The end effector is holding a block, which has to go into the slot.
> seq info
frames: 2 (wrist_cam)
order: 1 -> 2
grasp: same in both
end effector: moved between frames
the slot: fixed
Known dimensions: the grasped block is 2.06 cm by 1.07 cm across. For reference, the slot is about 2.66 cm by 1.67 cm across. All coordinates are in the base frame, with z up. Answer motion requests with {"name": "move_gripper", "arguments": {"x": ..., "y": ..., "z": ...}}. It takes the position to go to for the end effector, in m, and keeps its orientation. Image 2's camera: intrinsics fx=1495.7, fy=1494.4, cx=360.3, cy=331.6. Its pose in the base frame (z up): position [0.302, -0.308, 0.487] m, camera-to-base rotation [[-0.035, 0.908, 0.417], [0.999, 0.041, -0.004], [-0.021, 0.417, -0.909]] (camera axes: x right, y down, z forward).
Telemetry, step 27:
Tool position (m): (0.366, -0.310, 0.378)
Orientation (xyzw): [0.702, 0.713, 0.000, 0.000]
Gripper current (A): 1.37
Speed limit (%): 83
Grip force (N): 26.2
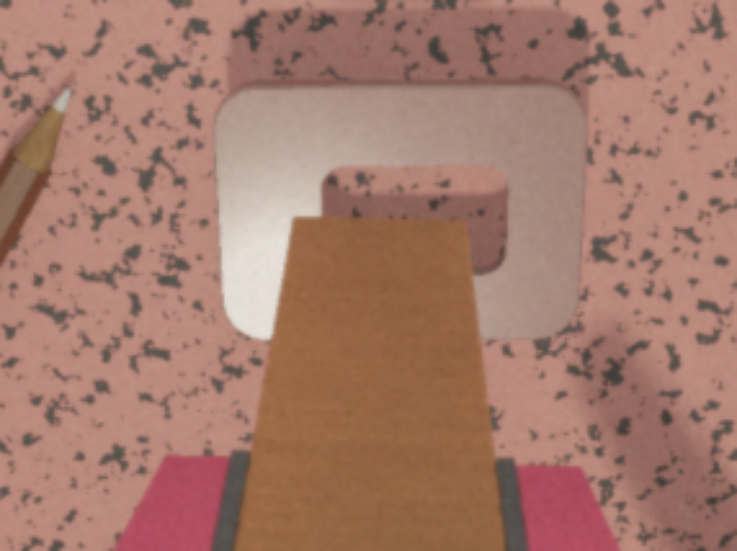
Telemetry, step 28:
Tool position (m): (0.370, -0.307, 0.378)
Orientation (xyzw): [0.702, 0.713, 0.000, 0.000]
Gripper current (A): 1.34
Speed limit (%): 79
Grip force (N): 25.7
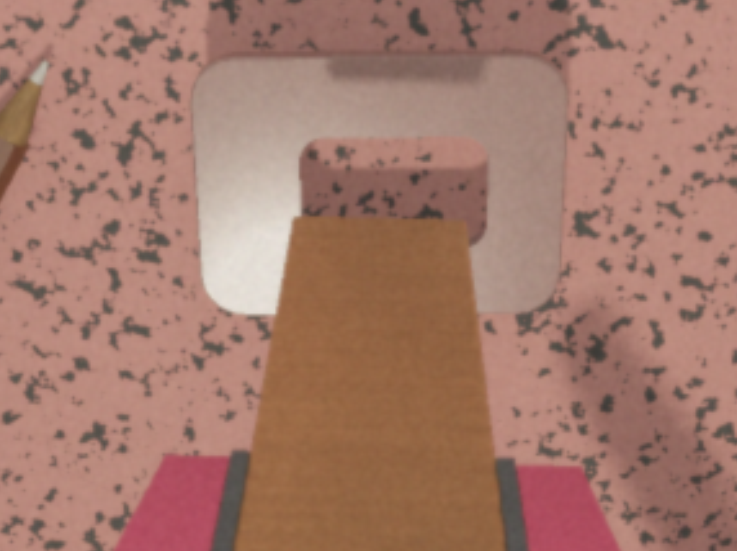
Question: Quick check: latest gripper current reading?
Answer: 1.34 A
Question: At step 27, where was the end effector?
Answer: (0.366, -0.310, 0.378)
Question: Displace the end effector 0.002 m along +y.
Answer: {"name": "move_gripper", "arguments": {"x": 0.370, "y": -0.305, "z": 0.378}}
